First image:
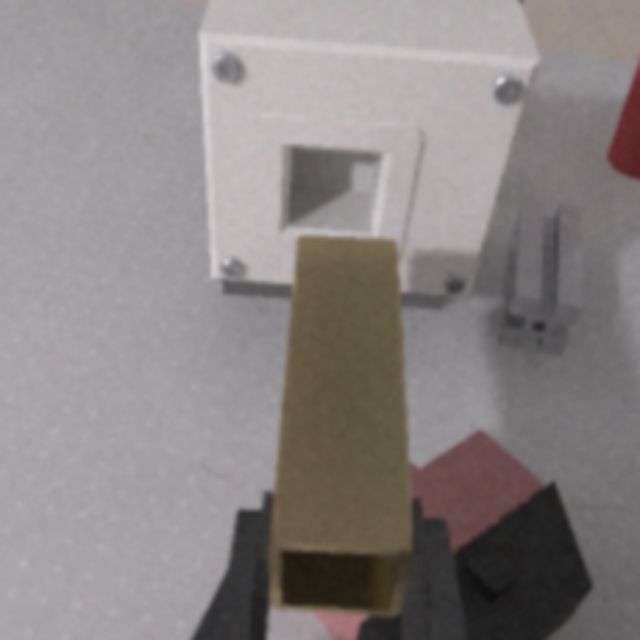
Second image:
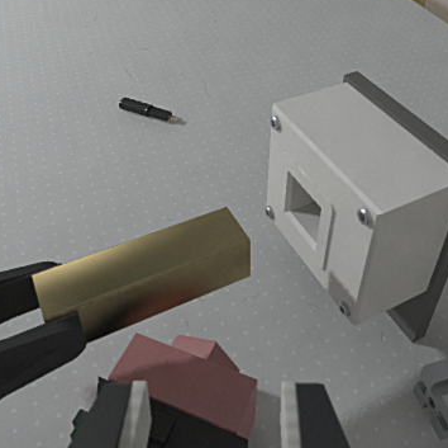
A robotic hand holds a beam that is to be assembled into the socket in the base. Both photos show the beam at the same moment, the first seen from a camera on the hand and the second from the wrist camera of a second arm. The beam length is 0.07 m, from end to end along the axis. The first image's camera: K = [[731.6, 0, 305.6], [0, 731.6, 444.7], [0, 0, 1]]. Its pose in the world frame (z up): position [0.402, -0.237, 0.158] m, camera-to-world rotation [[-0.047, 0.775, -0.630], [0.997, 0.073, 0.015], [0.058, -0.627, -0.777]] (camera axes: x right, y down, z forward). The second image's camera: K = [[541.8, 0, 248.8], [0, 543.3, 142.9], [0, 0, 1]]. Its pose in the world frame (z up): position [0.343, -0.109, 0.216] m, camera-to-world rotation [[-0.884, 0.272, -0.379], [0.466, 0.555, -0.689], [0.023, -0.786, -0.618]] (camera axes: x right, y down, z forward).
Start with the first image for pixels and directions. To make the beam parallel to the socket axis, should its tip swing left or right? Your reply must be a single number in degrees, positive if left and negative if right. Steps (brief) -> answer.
Tip at (344,278)
50 mm back along its center line: (340,472)
If it were straight, that would be at (342,472)
The difference has a component of 2.1 px left
At about 6.16 px/mm, that's 2.1 / 6.16 = 0.3 mm
Its tail end leans asin(0.3 / 50) = 0° that way
Answer: 0
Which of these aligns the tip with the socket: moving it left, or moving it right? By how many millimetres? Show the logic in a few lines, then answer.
Tip at (344,278), socket at (332,196)
Gap along the axis ≈ 29.8 mm
Pushed straight in, it lands at (345,196)
Its miss has a component of 12.8 px right
Scale that way ≈ 4.33 px/mm
Offset = 12.8 / 4.33 = 3.0 mm
Answer: Left, 3.0 mm
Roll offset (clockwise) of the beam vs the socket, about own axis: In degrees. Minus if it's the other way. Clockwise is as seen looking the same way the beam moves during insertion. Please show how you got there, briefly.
Across its tip, its midline runs from (296,275) to (393,280)
Matched to the socket, that would run from (296,274) to (393,281)
So it's rolled about 2° counterclockwise
Answer: -2
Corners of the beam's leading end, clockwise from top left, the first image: (296,234), (399,239), (387,317), (295,313)
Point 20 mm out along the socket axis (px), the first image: (331,249)
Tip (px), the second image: (238,241)
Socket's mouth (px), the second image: (301,210)
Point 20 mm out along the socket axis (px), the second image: (257,227)
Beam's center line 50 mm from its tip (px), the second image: (105,292)
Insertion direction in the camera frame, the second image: [0.88, -0.28, 0.38]
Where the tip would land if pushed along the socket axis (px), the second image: (305,215)
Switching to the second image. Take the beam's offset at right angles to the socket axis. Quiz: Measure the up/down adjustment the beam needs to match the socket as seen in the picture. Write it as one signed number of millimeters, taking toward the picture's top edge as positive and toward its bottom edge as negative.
+2.2 mm
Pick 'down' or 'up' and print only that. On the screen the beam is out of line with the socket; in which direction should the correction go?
up
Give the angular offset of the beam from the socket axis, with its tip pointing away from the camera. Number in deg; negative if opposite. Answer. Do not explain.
0
